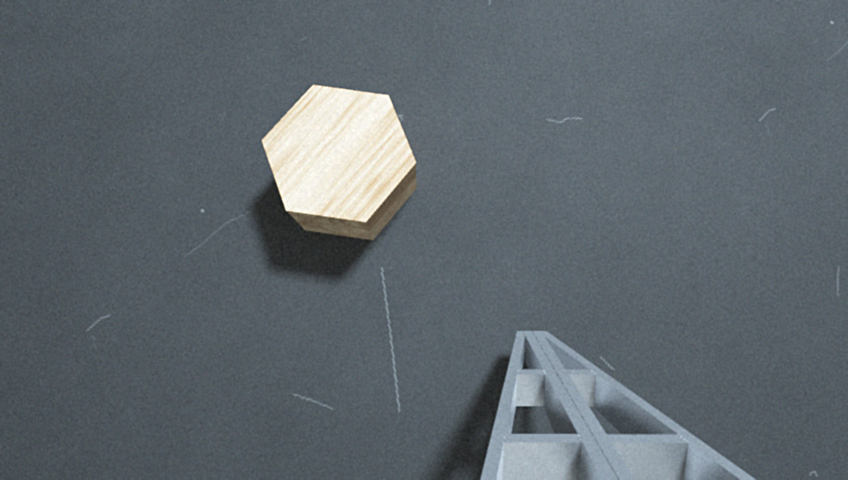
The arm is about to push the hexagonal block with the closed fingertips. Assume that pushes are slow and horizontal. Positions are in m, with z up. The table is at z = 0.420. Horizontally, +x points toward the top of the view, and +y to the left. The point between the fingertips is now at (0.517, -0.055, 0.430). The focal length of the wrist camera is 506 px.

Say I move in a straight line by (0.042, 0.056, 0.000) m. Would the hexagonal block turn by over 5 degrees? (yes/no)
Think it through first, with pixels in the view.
The push goes from (531, 342) to (353, 209).
In the view, it goes mostly left.
The center of mass is at (344, 166).
The push's line passes below the center of mass.
Pushing left, below the center of mass, turns it clockwise.
Answer: yes
